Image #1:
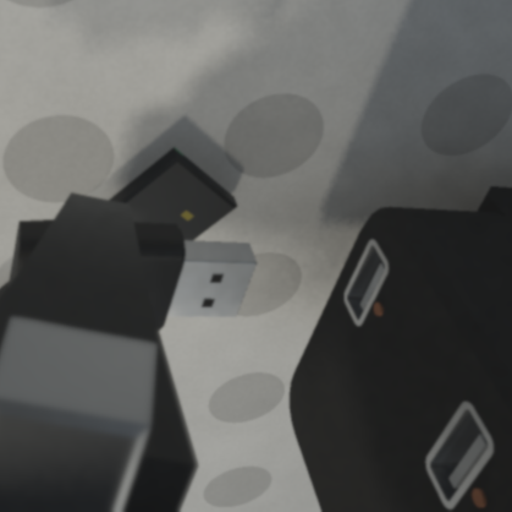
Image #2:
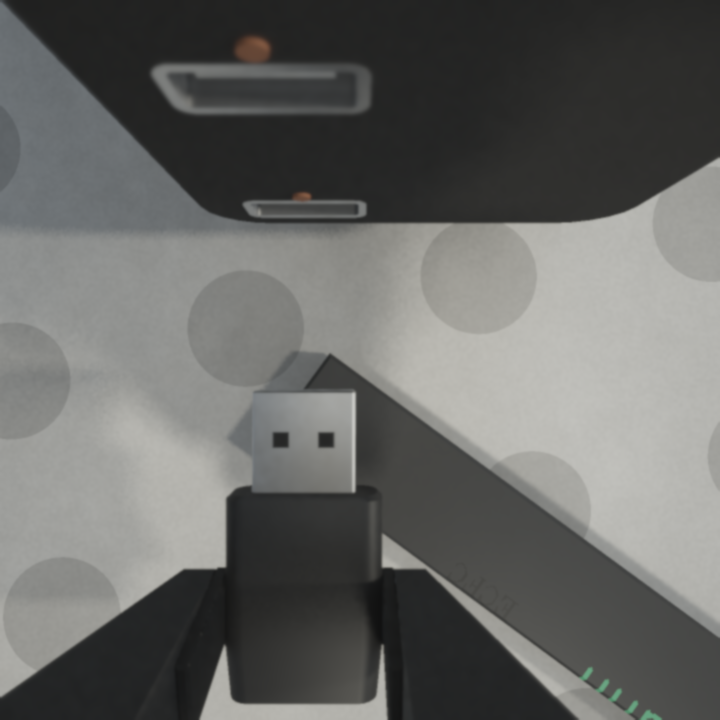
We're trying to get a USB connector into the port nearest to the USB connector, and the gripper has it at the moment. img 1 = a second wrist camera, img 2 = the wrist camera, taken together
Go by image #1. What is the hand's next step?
It's lined up and straight, so push it straight in.
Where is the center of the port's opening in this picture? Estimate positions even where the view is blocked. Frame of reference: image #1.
(365, 282)
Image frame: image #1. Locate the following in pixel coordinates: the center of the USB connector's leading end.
(243, 280)
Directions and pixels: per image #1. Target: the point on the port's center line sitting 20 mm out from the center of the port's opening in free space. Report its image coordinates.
(254, 280)
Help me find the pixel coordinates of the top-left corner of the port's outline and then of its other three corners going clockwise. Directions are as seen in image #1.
(372, 243), (386, 266), (358, 322), (346, 297)
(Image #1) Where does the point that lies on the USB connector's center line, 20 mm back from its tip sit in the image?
(118, 277)
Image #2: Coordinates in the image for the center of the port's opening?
(306, 209)
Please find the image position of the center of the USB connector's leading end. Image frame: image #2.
(305, 390)
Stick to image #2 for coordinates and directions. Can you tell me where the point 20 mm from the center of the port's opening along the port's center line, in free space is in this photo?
(305, 374)
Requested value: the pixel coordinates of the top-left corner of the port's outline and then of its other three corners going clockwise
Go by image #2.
(249, 202), (358, 202), (359, 215), (257, 215)
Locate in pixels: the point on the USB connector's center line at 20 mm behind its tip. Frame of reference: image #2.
(305, 557)
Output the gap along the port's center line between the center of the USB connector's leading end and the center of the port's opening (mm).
21.9 mm
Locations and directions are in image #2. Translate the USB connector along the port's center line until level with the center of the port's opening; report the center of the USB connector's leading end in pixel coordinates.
(305, 209)
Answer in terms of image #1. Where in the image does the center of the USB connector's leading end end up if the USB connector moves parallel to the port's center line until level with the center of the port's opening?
(365, 282)
